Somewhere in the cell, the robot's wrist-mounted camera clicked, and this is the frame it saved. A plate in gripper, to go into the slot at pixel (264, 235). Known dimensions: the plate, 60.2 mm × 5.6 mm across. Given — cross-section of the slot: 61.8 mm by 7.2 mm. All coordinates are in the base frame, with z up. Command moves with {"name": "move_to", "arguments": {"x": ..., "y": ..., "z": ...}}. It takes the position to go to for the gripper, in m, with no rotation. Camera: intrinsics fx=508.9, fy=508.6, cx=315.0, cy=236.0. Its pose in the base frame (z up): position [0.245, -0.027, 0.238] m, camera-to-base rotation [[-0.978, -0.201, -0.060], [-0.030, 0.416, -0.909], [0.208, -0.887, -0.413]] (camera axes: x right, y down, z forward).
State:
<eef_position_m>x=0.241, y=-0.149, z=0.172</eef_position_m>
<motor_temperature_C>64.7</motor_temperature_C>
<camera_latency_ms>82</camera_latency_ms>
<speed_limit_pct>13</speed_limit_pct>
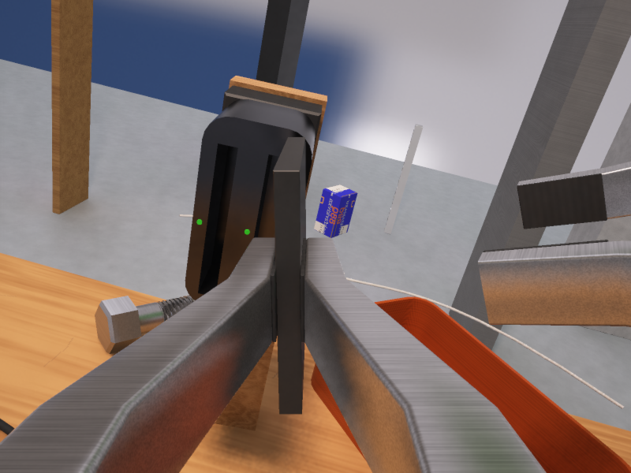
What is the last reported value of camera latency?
82 ms
